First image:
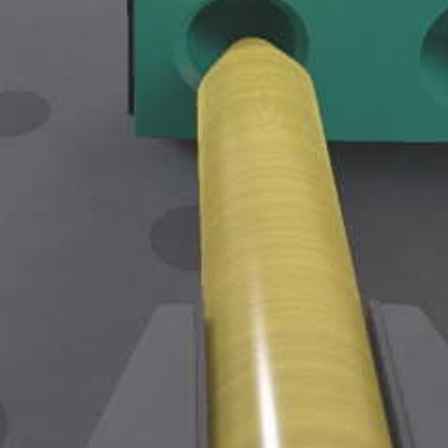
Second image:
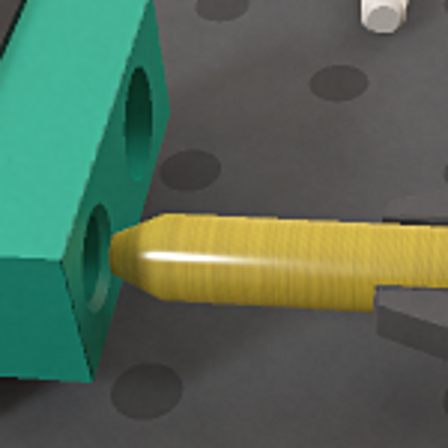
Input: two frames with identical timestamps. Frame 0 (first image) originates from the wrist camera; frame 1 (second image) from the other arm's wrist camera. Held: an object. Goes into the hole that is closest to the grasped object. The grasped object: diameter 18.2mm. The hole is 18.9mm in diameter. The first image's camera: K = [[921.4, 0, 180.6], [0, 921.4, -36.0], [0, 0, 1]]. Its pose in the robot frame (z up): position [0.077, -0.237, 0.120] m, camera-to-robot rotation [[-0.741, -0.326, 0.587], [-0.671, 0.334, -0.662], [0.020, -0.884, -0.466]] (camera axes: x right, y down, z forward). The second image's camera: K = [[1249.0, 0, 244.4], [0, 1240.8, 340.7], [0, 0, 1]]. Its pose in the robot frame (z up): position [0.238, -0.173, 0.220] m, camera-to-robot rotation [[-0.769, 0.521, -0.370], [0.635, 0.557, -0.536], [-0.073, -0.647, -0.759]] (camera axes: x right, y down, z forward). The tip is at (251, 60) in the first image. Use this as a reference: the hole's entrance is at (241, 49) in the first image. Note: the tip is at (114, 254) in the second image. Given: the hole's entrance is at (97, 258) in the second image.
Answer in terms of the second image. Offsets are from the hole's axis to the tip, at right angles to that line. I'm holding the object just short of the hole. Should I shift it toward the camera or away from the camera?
I should shift it toward the camera.
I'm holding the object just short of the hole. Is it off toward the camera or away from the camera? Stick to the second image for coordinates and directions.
It's off away from the camera.
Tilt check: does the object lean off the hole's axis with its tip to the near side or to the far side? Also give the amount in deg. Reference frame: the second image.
0 degrees
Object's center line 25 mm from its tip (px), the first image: (263, 159)
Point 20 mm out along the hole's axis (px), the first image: (248, 122)
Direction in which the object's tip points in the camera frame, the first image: [0.00, -0.47, 0.88]
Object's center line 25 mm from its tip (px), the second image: (232, 260)
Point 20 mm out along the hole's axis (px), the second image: (192, 263)
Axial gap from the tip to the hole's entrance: 3 mm
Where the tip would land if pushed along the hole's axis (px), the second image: (99, 253)
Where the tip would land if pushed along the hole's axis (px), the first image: (249, 49)
